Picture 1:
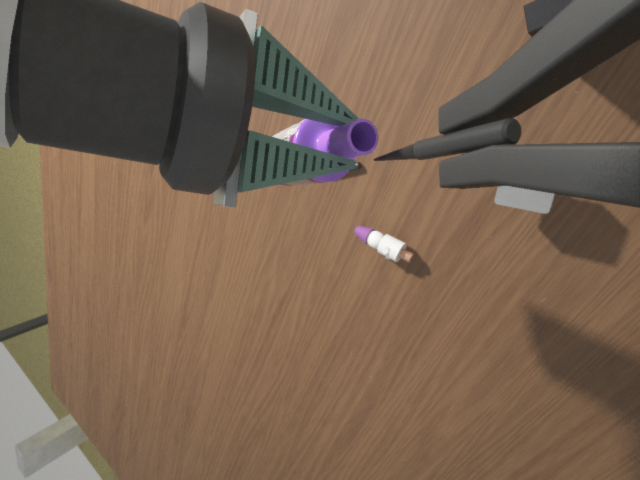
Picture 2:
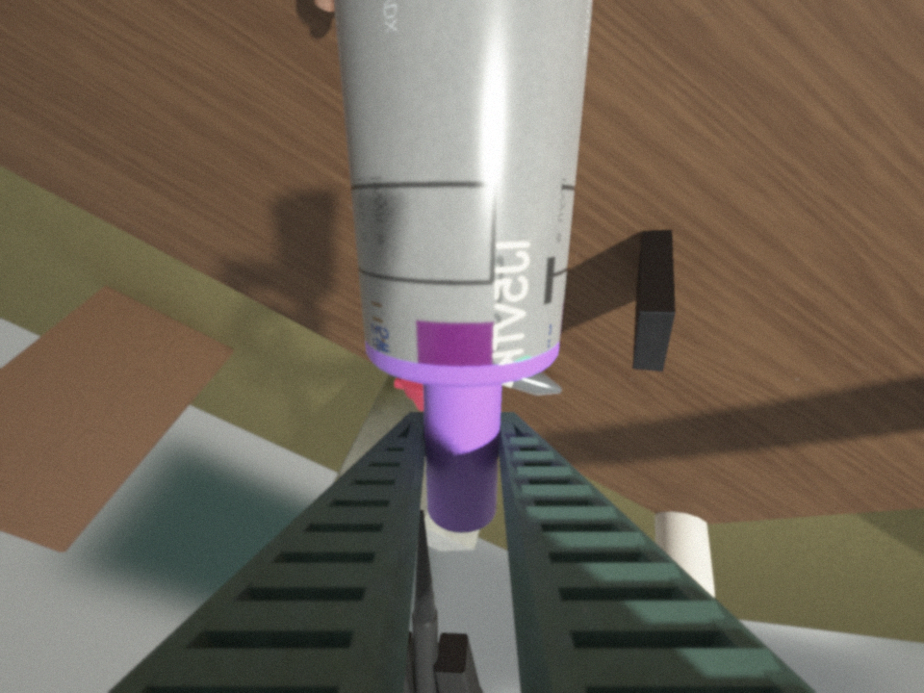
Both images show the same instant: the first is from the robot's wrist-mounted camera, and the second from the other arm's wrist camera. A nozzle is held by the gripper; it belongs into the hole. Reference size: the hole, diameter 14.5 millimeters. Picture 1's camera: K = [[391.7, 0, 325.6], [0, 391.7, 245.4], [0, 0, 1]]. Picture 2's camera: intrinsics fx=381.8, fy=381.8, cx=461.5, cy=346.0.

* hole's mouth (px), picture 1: (363, 136)
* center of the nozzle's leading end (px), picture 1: (374, 159)
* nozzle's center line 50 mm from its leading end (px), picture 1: (439, 146)
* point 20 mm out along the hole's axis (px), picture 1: (385, 130)
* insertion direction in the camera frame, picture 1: [-0.41, -0.10, 0.91]
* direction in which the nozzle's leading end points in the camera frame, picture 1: [-0.37, -0.10, 0.92]
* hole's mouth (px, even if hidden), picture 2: (461, 506)
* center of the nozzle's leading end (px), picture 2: (421, 511)
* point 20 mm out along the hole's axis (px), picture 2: (461, 563)
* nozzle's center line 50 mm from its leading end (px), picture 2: (425, 642)
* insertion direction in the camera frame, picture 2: [0.00, -0.94, -0.35]
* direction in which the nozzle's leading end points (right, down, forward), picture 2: [0.01, -0.95, -0.31]
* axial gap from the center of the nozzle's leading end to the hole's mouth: 6.0 mm
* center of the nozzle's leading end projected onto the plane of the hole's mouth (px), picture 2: (420, 494)
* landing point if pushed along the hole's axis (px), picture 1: (368, 160)

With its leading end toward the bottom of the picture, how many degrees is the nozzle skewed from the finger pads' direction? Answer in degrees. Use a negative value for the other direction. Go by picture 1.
-6

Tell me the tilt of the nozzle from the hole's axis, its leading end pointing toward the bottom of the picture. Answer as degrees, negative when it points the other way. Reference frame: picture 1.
1

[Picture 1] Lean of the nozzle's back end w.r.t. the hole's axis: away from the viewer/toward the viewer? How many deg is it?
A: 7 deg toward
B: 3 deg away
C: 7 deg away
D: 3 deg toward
D

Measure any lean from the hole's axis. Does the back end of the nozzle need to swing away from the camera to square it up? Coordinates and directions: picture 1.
Yes

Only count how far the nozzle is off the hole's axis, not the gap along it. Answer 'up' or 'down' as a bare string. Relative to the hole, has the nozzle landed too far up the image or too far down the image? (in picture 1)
down

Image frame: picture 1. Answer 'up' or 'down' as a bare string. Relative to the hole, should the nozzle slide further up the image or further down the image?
up

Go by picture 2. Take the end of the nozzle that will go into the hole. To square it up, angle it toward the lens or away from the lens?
Toward the lens

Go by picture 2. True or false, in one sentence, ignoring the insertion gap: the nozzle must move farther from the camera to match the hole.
False, it must not move farther from the camera.
